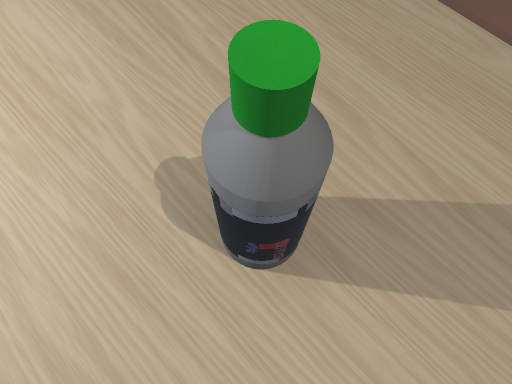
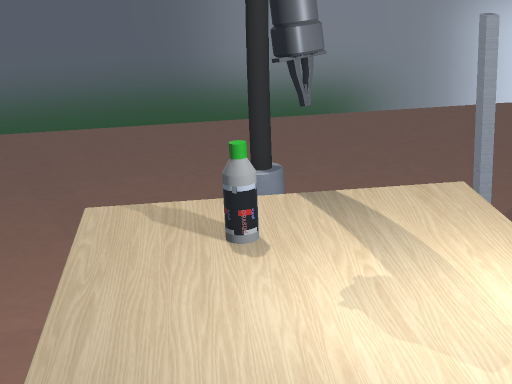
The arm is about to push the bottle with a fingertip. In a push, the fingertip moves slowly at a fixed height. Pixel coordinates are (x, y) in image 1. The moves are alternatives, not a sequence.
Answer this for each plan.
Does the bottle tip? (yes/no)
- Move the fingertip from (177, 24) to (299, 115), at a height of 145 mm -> yes
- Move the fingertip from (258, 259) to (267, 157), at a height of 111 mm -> yes
